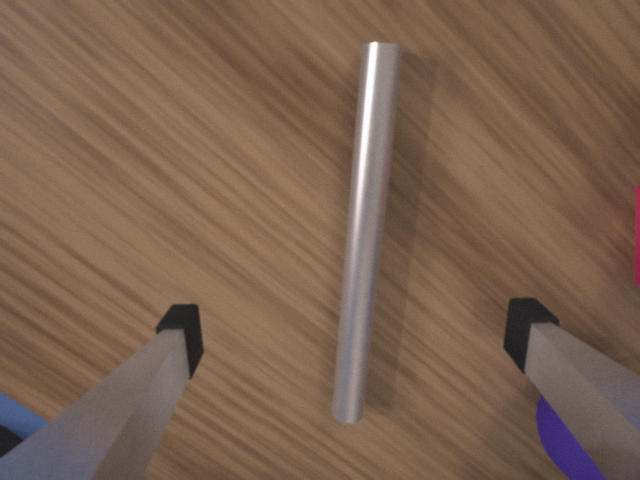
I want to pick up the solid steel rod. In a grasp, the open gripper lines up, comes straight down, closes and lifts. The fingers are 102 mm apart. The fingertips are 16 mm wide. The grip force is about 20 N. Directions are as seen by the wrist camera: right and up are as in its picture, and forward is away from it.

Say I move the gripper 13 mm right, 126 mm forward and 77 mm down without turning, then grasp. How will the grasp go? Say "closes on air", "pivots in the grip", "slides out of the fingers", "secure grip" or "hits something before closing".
pivots in the grip

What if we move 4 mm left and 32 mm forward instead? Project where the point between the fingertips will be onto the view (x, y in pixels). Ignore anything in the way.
(338, 310)

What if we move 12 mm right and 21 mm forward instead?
(379, 315)

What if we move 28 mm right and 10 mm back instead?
(443, 332)

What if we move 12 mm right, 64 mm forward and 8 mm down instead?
(368, 315)
